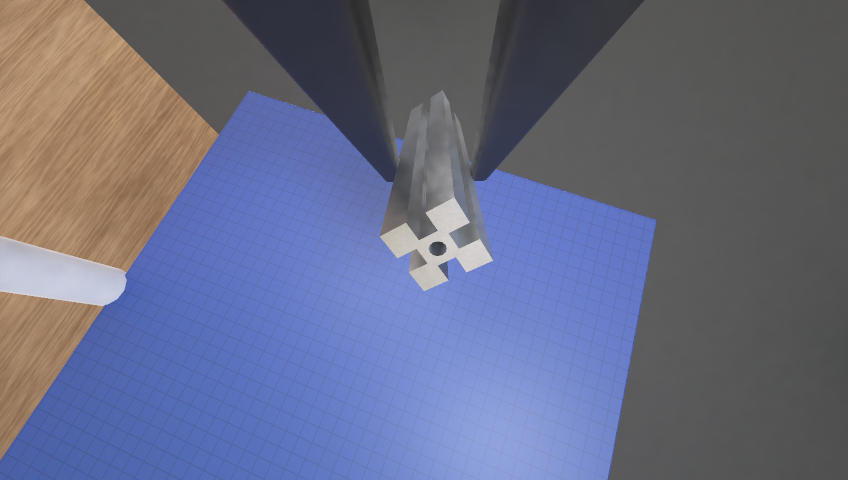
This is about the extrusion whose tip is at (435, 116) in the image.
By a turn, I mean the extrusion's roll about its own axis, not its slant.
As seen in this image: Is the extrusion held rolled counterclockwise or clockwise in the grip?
counterclockwise

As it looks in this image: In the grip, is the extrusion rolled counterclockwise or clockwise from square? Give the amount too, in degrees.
counterclockwise, 30°

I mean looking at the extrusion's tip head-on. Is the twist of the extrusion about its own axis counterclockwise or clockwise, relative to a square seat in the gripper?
clockwise

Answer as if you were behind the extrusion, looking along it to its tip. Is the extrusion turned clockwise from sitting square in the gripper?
no
